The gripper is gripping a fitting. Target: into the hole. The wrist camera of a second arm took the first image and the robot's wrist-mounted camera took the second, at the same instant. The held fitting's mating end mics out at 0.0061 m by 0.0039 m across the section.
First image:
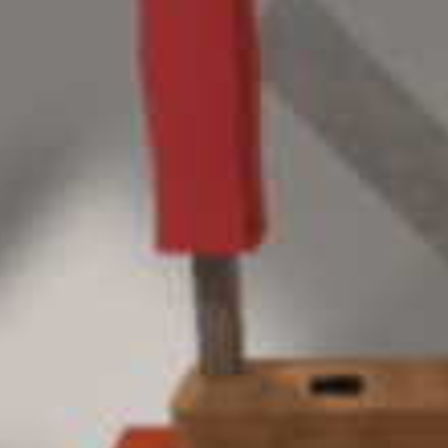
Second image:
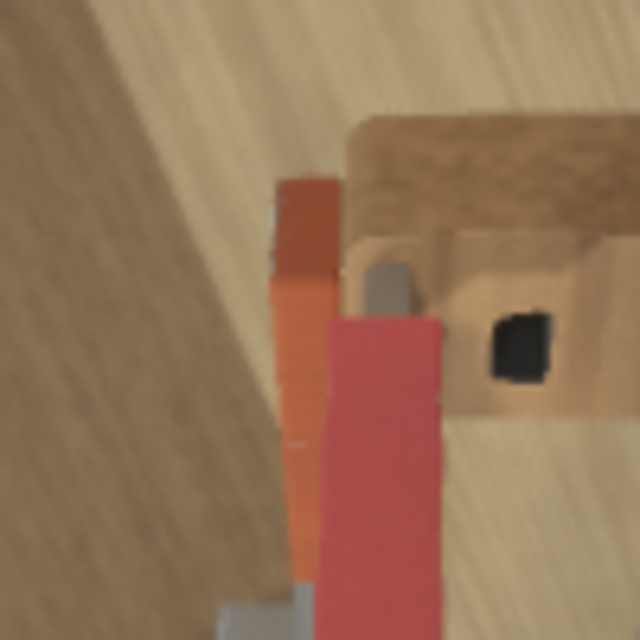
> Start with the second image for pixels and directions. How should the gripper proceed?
Move the fitting 10.8 mm right and 5.9 mm farther from the camera. Then push it straight in.
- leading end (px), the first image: (222, 369)
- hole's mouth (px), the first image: (336, 385)
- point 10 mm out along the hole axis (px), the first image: (335, 272)
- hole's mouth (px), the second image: (520, 348)
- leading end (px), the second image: (385, 295)
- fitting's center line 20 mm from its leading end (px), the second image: (381, 471)
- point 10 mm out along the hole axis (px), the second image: (525, 433)
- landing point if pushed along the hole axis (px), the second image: (385, 293)
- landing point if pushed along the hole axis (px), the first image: (222, 370)
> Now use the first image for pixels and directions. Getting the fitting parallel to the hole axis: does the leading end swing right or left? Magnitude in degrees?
0°
